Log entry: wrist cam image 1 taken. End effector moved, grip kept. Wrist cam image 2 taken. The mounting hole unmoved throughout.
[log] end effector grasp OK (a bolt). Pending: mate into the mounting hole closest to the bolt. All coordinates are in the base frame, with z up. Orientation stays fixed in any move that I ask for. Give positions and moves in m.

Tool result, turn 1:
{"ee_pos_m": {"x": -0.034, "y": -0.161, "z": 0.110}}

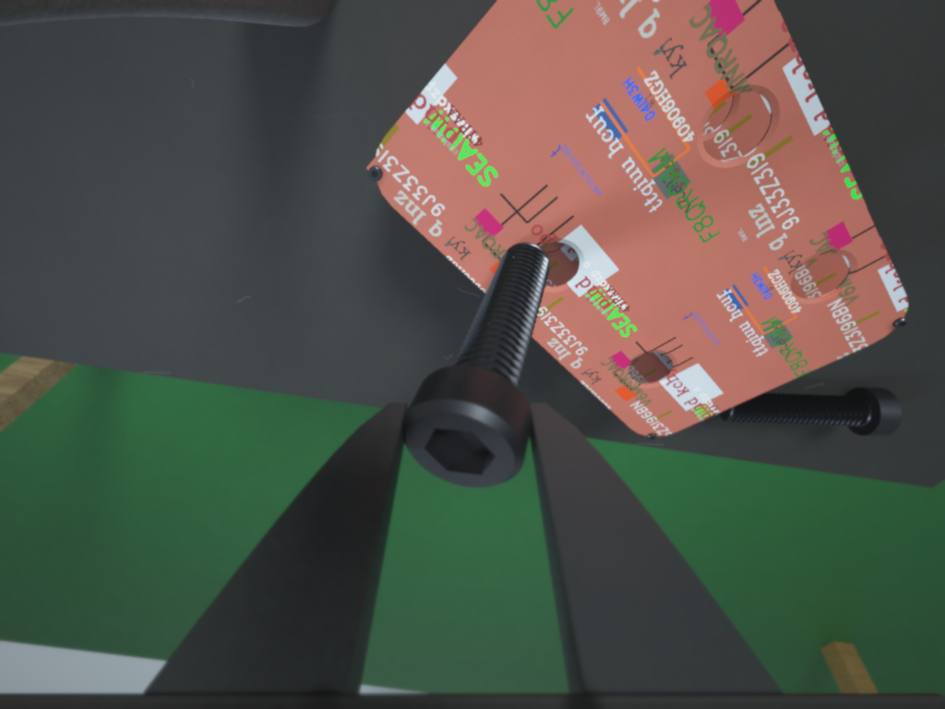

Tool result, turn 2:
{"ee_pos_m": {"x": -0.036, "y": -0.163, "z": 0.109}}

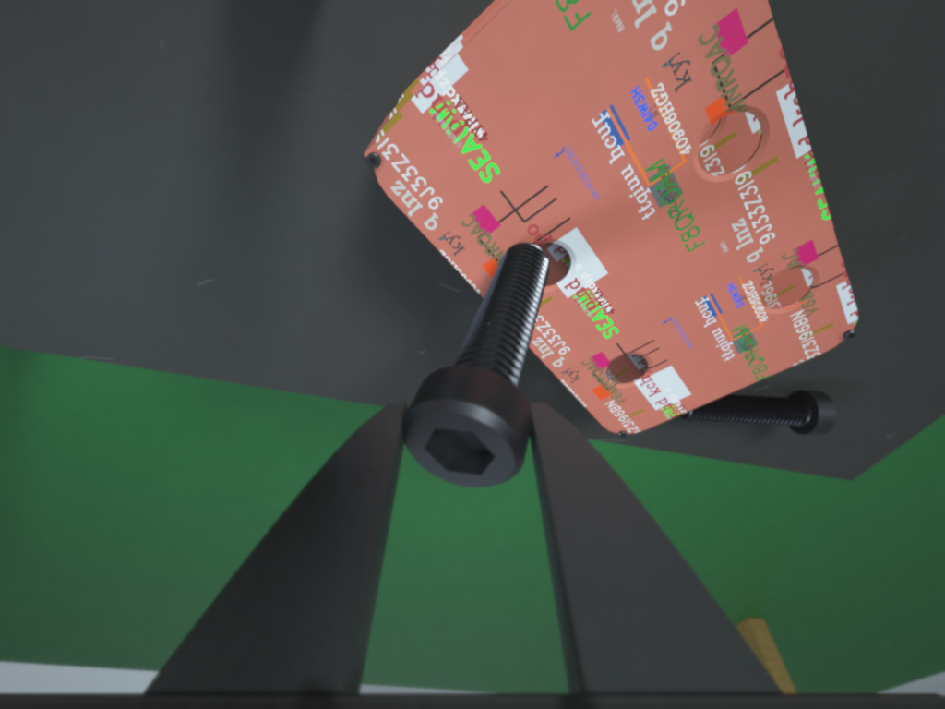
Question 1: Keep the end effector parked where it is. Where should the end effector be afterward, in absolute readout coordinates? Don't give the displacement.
{"x": -0.036, "y": -0.163, "z": 0.109}

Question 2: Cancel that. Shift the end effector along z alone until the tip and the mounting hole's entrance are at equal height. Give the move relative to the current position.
{"x": 0.000, "y": 0.000, "z": -0.004}
